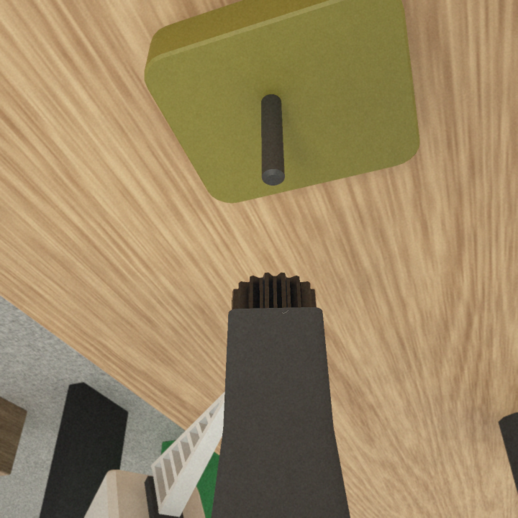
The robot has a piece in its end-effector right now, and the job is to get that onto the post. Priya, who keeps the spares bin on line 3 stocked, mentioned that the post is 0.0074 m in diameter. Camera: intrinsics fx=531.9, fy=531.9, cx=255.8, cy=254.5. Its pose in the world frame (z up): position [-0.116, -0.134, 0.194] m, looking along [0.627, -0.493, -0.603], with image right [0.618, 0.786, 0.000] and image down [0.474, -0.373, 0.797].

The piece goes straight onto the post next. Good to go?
Yes. It's lined up and straight, so slide it straight on.
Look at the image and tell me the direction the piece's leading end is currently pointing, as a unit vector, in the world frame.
[0.00, 0.00, -1.00]
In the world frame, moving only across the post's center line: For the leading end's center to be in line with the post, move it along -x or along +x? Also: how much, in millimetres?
0 mm
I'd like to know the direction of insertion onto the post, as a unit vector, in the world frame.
[0.00, 0.00, -1.00]
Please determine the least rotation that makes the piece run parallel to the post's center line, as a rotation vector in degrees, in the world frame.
[0, 0, 0]
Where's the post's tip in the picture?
[273, 180]
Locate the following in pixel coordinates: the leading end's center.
[273, 296]
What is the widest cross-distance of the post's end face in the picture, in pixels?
15 px
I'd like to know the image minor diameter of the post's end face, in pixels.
11 px
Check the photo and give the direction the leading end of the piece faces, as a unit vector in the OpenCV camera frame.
[0.00, -0.80, 0.61]
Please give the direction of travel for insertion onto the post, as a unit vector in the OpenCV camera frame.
[0.00, -0.80, 0.60]
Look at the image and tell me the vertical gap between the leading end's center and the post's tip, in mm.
44 mm
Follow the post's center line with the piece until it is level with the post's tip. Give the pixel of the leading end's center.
[271, 180]
